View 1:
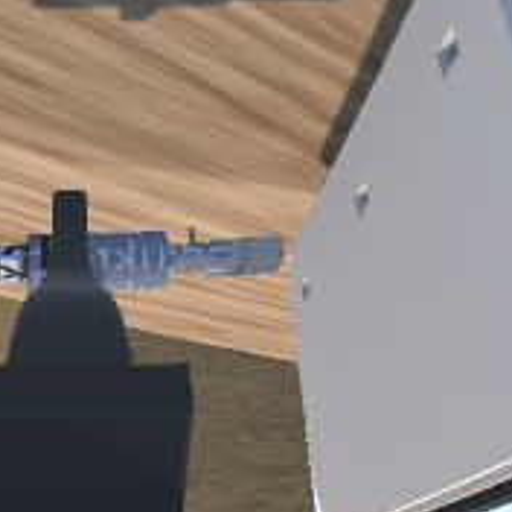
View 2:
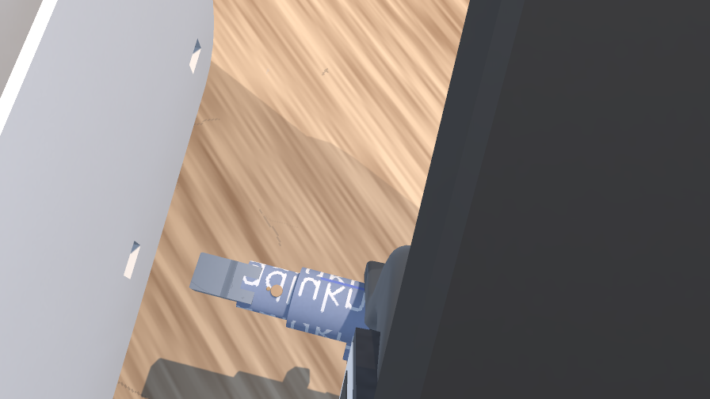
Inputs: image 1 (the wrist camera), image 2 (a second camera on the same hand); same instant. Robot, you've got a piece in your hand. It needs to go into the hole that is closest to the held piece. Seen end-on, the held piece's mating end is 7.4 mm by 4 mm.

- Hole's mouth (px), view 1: (361, 199)
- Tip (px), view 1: (279, 254)
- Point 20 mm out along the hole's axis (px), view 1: (253, 208)
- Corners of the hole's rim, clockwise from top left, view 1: (364, 179), (368, 202), (358, 218), (354, 196)
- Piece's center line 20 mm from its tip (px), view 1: (165, 260)
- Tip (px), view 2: (197, 271)
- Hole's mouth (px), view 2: (132, 260)
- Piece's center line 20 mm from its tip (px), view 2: (293, 296)
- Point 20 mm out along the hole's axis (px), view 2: (222, 276)
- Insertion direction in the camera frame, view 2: [-0.98, -0.17, 0.00]
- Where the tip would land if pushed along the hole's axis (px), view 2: (114, 256)
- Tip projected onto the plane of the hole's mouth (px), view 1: (372, 245)
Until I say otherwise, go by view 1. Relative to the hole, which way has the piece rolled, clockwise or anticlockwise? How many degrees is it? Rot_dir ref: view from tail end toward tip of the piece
3° anticlockwise
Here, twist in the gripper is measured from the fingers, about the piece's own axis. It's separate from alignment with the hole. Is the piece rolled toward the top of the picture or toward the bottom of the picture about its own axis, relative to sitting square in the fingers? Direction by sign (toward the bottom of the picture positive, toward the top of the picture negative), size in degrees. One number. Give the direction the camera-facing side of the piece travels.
30
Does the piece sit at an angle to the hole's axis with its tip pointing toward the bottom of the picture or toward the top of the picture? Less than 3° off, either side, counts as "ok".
ok
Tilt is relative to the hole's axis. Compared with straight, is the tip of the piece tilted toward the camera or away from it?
The tip is tilted 4° away from the camera.
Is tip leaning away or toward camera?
away
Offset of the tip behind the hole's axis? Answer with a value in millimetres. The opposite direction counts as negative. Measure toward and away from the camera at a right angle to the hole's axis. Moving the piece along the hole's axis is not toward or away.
-5
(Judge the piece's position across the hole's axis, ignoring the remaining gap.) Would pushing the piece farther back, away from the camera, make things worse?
No
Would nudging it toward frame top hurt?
No
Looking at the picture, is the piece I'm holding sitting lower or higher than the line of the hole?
lower
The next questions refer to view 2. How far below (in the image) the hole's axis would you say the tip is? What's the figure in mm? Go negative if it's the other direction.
0
